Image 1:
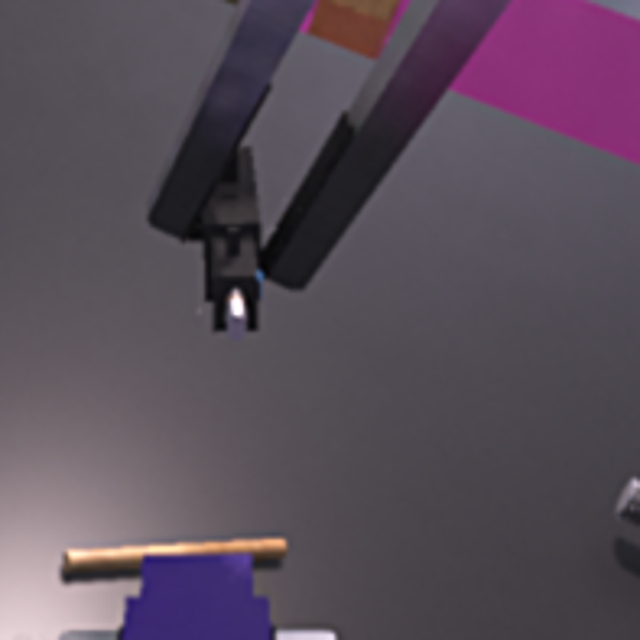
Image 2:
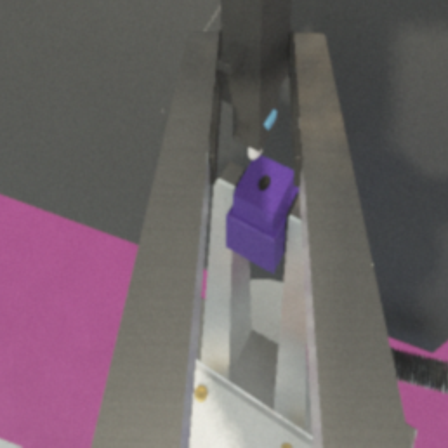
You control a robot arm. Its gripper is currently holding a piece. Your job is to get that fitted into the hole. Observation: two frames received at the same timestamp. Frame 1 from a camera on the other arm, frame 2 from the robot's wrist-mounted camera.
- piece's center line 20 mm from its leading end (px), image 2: [256, 90]

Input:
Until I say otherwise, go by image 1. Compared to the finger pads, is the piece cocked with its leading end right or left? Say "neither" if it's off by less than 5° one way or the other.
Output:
neither
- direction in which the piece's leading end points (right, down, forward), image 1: [0.00, 0.41, -0.91]
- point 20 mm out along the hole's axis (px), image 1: [197, 499]

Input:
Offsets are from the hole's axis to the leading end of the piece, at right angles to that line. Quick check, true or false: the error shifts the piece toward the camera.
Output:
True
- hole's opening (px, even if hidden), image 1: [197, 603]

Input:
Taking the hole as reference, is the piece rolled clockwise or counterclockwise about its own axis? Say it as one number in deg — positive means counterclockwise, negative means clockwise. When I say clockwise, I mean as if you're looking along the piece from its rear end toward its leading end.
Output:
-1.5
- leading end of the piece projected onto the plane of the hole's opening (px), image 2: [254, 246]
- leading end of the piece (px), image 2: [255, 151]
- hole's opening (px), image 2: [264, 182]
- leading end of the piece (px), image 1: [236, 328]
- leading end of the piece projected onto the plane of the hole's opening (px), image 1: [246, 487]
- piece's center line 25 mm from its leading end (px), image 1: [231, 252]

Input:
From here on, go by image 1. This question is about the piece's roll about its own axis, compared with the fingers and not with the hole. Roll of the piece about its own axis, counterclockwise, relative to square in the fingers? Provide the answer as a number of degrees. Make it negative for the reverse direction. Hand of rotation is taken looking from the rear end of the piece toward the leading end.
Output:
-28.4
